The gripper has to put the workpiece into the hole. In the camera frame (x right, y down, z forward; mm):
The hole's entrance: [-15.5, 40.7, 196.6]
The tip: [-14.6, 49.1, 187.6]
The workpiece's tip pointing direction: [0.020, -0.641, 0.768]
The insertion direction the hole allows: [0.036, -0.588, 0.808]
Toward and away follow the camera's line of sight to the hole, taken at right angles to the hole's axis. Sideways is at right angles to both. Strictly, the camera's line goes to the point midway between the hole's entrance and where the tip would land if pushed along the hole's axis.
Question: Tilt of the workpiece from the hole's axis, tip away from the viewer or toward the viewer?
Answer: Toward

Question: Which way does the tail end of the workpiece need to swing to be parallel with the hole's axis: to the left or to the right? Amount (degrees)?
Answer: Left, 1.4°

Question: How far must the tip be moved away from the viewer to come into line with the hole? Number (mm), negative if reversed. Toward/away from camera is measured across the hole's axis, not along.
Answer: -1.3

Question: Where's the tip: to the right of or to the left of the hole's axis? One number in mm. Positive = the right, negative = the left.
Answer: 1.4
